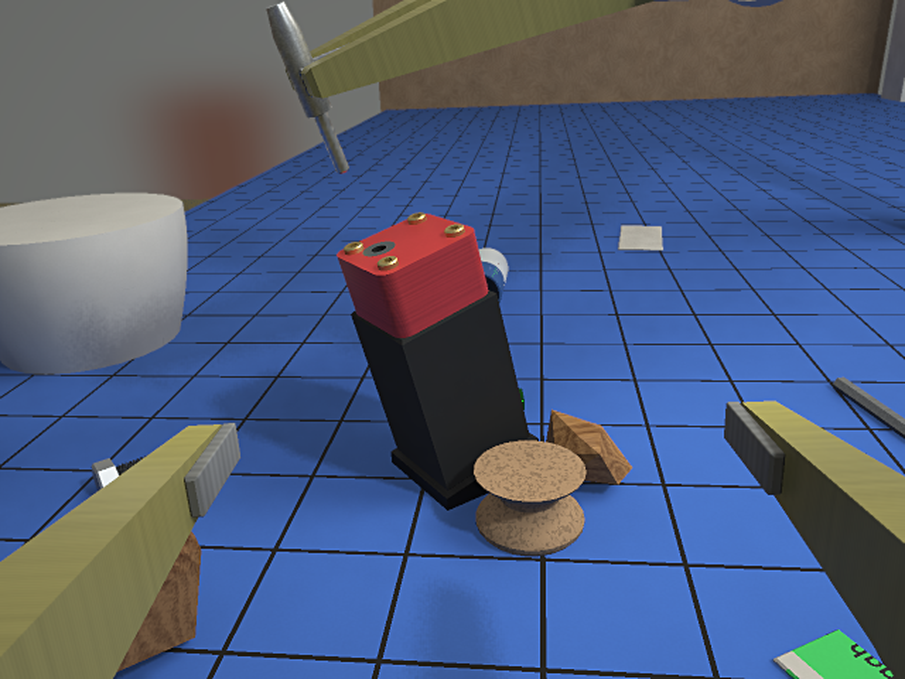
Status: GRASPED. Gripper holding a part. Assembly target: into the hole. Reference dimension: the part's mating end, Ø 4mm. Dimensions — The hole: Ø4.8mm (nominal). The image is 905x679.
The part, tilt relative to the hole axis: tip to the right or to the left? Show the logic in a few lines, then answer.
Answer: Tip at x=343, y=171
30 mm back along its center line: x=301, y=69
If it were straight, that would be at x=310, y=66
The difference has a component of 9.1 px to the left
At about 3.7 px/mm, that's 9.1 / 3.7 = 2.5 mm
Its back end leans asin(2.5 / 30) = 5° that way, so its tip points to the right
Answer: right
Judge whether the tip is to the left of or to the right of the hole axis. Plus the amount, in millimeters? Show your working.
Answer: Tip at x=343, y=171, hole at x=378, y=248
Gap along the axis ≈ 26.2 mm
Pushed straight in, it lands at x=369, y=252
Its miss has a component of 10.3 px to the left
Scale that way ≈ 3.24 px/mm
Offset = 10.3 / 3.24 = 3.2 mm
Answer: 3.2 mm left
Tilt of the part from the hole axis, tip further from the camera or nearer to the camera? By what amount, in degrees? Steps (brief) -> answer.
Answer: If it were straight, the part would be seen about 76° from end-on
It's seen about 75° from end-on
Its back end leans 76 - 75 = 1° nearer to the camera, so its tip points further from the camera
Answer: 1 degree further
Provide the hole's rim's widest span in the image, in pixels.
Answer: 15
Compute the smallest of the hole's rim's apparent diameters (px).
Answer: 6
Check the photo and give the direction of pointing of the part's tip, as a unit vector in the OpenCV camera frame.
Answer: [0.30, 0.81, 0.50]
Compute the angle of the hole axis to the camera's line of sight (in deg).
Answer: 69
